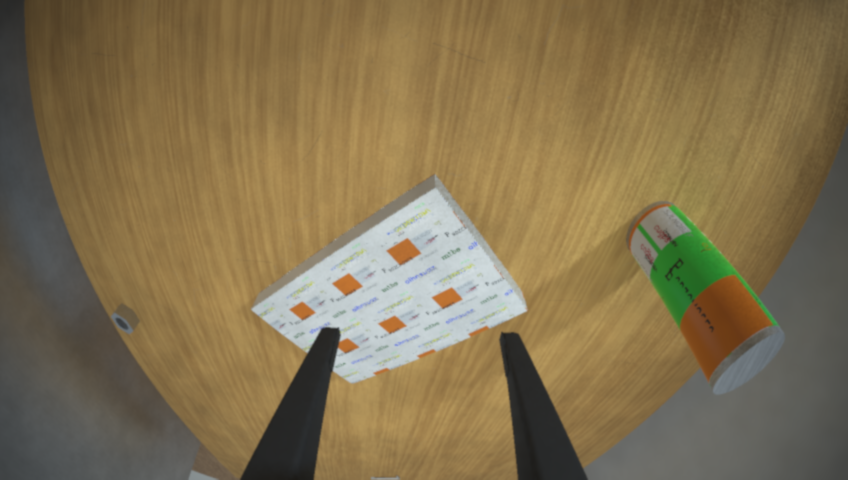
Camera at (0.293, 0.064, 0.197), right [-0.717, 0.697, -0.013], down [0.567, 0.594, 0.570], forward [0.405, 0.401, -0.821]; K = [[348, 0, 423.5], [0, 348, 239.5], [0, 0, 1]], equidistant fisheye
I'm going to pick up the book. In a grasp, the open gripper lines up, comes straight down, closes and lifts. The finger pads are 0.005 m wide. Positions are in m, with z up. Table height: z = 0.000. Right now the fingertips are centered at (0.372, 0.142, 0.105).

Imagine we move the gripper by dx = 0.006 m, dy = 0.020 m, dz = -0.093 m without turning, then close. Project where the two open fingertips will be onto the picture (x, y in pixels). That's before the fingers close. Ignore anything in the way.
(386, 240) and (488, 243)

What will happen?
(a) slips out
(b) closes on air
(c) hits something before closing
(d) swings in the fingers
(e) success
c
